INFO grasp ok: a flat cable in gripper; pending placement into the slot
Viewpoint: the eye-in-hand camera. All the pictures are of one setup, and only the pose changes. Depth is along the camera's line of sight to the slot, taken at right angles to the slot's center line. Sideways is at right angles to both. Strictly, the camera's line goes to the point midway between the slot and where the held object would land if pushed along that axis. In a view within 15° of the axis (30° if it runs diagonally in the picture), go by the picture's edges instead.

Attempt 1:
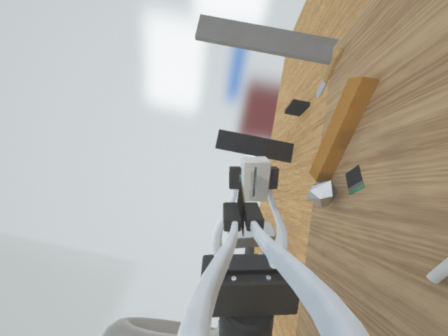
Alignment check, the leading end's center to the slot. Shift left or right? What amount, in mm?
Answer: 11.4 mm right
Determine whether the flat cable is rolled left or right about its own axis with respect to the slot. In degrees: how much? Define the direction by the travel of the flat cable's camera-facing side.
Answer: 10° left
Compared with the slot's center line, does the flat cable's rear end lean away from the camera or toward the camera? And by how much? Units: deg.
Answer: 3° away
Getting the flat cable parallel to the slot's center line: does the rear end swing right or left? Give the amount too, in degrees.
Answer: 12° right
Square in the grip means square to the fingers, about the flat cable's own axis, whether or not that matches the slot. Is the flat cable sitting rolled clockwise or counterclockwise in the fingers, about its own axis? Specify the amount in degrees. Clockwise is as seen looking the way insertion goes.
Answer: 11° counterclockwise
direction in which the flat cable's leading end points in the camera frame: [0.13, -0.45, 0.89]

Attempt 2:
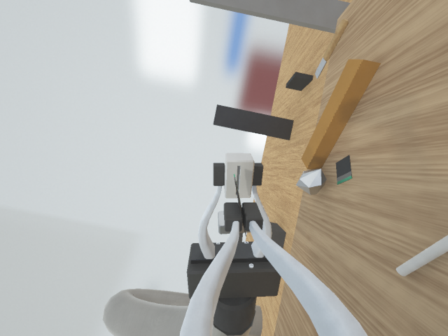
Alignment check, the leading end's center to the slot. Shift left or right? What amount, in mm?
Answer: 1.9 mm right
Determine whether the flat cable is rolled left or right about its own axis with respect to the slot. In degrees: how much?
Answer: 13° left
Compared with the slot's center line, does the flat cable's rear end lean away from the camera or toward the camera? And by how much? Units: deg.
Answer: 3° away
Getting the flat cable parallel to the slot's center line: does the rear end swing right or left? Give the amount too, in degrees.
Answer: 1° right
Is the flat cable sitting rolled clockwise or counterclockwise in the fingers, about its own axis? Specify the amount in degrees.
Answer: 13° counterclockwise
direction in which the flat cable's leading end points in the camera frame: [-0.04, -0.51, 0.86]

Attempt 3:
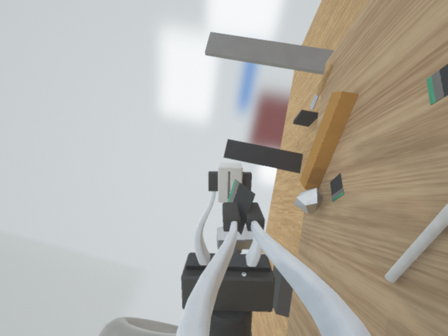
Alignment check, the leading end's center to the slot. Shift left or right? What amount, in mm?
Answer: 0.6 mm left
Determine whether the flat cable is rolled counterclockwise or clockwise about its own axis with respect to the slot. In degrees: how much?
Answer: 18° clockwise
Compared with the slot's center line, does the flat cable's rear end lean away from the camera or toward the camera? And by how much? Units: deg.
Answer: 4° toward
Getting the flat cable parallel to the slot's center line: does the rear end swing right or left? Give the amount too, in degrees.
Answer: 18° left
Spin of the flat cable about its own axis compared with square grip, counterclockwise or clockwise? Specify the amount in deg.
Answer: 18° clockwise
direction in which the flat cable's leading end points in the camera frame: [-0.29, -0.20, 0.94]

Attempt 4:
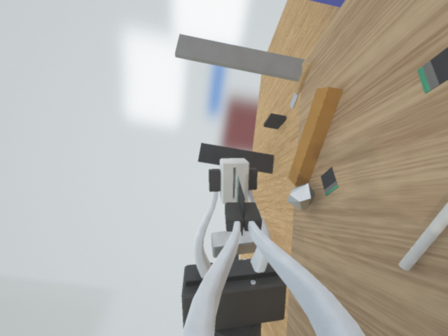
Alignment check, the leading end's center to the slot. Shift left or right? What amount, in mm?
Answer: 1.4 mm right
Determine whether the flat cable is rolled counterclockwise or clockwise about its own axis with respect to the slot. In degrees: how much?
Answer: 0°
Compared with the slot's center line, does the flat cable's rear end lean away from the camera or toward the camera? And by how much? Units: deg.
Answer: 1° away
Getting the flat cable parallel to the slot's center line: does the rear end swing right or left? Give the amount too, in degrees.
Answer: 7° right
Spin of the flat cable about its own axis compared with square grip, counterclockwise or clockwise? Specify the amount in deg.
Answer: 0°
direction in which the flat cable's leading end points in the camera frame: [-0.04, -0.34, 0.94]

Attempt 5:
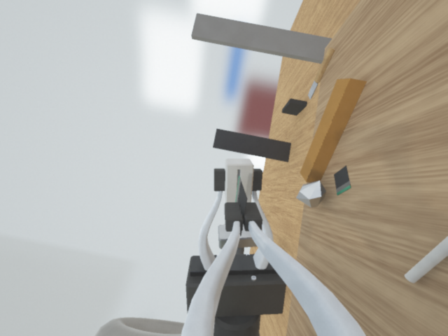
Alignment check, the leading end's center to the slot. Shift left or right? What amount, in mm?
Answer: 2.5 mm right
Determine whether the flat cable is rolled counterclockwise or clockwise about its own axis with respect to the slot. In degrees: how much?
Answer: 5° clockwise
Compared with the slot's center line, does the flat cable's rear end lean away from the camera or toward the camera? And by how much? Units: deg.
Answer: 0°
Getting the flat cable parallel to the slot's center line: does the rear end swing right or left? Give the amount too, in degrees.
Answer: 0°
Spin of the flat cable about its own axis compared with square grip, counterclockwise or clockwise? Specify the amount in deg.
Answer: 5° clockwise
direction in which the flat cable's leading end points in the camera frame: [-0.05, -0.34, 0.94]

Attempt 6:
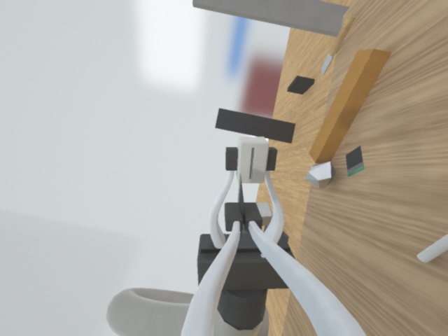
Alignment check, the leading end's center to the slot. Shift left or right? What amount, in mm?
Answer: 15.4 mm right
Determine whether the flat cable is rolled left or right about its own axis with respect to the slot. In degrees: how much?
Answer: 0°
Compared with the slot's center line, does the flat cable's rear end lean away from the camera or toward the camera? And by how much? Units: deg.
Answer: 5° away
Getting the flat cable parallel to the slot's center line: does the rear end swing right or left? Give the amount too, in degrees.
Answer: 5° right
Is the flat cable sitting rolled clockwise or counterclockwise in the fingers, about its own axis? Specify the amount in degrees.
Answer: 0°
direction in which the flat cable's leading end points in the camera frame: [0.01, -0.53, 0.85]

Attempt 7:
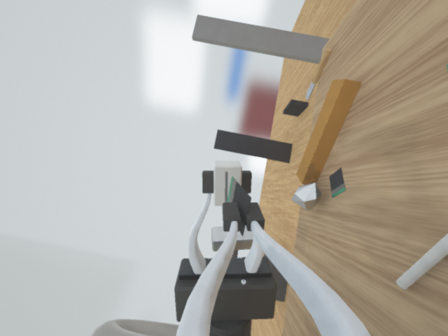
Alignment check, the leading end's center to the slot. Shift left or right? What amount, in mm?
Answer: 1.7 mm left
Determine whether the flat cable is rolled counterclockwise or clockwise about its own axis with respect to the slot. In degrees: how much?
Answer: 8° clockwise
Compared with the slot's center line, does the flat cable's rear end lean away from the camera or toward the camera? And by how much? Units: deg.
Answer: 2° away
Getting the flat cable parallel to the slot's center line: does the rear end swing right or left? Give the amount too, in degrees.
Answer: 14° left
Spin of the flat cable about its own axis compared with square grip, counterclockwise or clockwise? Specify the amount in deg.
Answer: 9° clockwise
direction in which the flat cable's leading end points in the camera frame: [-0.28, -0.33, 0.90]

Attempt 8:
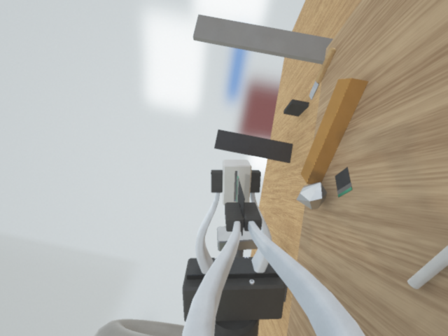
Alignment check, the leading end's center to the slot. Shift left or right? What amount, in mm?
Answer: 0.0 mm
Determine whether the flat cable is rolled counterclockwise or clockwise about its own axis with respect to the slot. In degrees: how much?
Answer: 0°
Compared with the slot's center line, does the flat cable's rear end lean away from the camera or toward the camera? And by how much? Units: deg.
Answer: 0°
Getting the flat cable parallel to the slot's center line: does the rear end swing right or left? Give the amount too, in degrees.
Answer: 0°
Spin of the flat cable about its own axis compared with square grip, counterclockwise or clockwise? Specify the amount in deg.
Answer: 0°
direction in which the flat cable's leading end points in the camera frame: [-0.04, -0.34, 0.94]
